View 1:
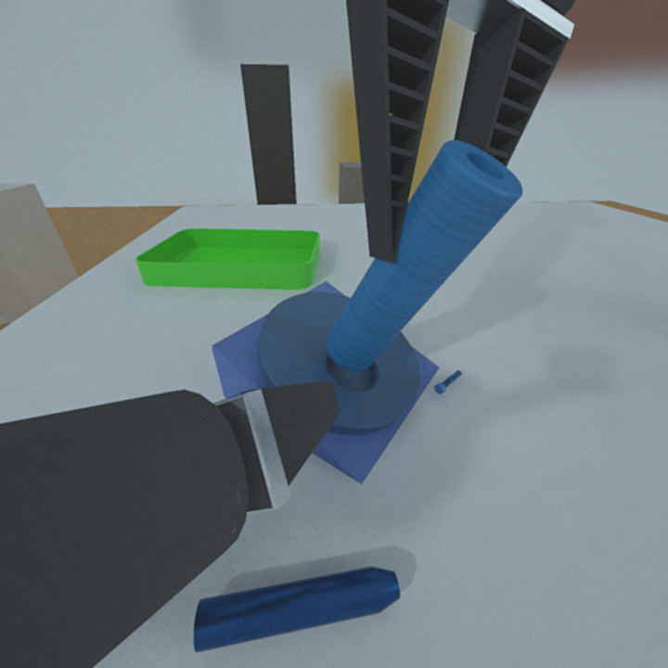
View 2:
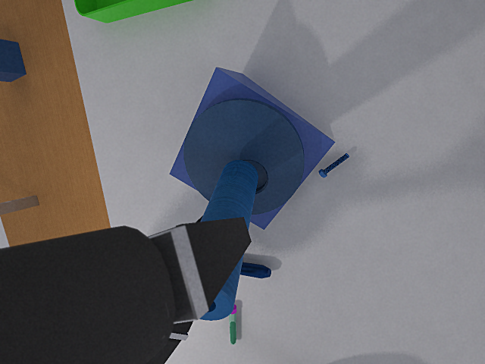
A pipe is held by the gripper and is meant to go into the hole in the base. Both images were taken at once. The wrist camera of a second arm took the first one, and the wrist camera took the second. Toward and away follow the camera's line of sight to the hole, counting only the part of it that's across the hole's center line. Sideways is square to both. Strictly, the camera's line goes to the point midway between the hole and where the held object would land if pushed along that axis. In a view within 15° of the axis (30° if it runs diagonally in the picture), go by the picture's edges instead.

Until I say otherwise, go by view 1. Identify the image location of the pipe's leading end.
(350, 348)

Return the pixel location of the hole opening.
(353, 367)

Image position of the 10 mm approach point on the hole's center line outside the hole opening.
(358, 359)

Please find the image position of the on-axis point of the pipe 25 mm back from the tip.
(364, 328)

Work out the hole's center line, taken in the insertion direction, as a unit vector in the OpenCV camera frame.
[-0.31, 0.65, 0.69]

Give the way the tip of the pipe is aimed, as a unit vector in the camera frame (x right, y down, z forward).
[-0.35, 0.56, 0.75]

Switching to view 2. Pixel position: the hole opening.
(248, 177)

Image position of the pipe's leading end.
(240, 176)

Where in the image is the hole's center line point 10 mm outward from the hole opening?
(247, 182)

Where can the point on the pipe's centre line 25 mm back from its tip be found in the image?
(235, 190)

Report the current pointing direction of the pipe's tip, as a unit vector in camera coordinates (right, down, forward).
[0.15, -0.54, 0.83]

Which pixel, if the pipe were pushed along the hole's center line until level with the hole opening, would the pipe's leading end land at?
(242, 171)

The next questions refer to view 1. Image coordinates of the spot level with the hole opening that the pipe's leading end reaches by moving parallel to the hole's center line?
(344, 357)

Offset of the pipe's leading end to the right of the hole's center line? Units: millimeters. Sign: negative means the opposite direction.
-8.7

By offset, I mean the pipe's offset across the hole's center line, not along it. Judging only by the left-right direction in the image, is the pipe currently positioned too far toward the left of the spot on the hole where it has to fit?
Yes

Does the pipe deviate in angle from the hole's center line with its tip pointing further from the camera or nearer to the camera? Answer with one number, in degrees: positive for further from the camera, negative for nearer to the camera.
4.5

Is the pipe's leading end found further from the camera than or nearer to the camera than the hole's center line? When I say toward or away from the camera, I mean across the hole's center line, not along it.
Further

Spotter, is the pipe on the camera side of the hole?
No
